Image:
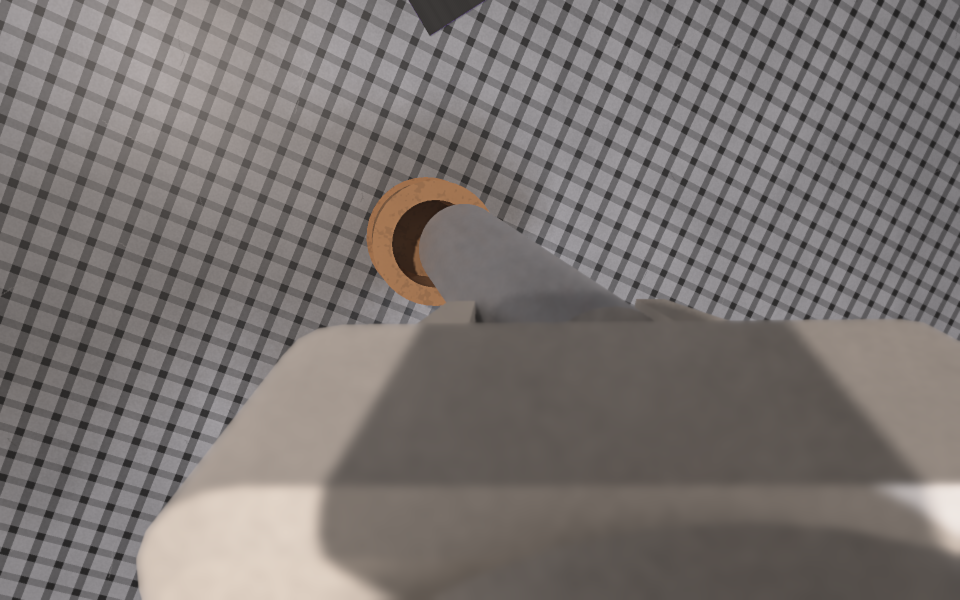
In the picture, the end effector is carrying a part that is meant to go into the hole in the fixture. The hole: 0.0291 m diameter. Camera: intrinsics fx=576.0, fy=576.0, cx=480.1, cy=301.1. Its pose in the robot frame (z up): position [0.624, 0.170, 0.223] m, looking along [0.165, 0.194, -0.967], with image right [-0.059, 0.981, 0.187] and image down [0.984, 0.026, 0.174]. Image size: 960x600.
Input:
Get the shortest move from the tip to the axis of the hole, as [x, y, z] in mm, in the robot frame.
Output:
[0.2, -6.8, 0.0]

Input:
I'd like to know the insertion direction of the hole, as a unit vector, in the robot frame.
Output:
[0.00, 0.00, -1.00]

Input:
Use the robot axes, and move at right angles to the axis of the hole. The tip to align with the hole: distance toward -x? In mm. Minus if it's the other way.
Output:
-0.2

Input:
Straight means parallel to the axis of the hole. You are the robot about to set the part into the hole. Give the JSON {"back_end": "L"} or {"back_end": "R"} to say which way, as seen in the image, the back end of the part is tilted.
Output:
{"back_end": "R"}

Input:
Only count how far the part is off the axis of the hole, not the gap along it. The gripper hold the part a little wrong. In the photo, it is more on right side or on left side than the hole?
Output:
Right side

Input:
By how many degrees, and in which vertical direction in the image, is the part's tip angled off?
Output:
10° up

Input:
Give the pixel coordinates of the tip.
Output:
[462, 247]

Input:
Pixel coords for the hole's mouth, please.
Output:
[436, 244]

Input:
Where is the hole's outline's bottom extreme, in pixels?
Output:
[436, 287]

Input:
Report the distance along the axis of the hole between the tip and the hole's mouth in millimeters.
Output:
Unclear from nearly end-on: about 6 to 26 mm. A look from the side would help.

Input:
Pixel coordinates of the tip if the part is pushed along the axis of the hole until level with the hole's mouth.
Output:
[456, 244]
